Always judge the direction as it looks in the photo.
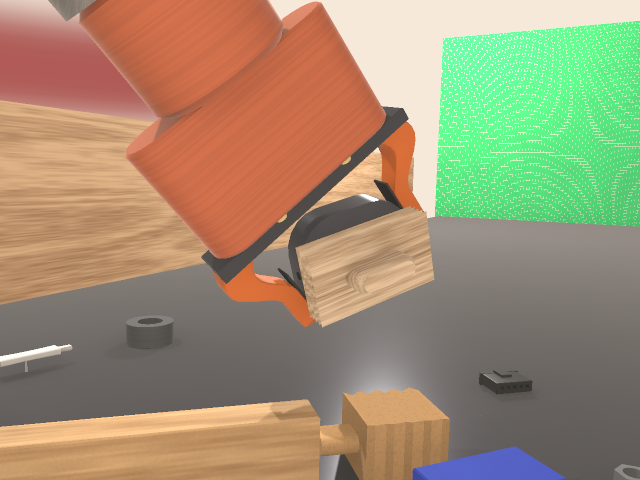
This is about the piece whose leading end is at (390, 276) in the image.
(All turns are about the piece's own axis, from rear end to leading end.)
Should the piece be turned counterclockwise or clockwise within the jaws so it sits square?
Counterclockwise
